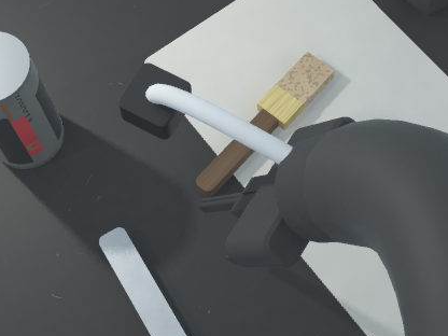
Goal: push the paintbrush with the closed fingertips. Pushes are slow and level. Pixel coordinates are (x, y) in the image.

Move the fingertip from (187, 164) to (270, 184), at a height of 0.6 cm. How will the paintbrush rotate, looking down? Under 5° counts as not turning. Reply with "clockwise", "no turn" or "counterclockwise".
counterclockwise

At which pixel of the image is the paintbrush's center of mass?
(269, 118)

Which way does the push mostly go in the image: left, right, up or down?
right
